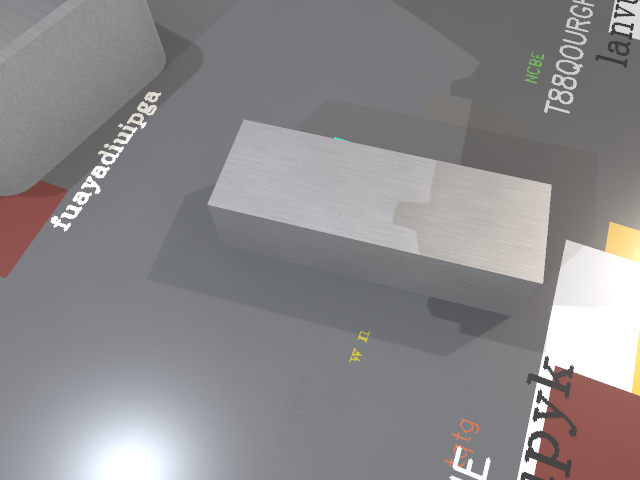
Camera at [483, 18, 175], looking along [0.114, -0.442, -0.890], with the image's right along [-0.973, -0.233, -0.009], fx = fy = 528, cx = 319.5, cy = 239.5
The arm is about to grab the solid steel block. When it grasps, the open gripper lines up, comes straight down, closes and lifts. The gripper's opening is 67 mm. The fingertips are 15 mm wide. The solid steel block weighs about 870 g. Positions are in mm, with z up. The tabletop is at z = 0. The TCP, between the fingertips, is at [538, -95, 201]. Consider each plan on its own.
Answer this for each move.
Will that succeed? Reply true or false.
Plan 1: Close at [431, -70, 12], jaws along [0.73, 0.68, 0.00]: false
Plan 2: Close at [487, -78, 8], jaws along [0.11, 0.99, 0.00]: true
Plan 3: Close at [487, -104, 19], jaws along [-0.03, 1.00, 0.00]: false
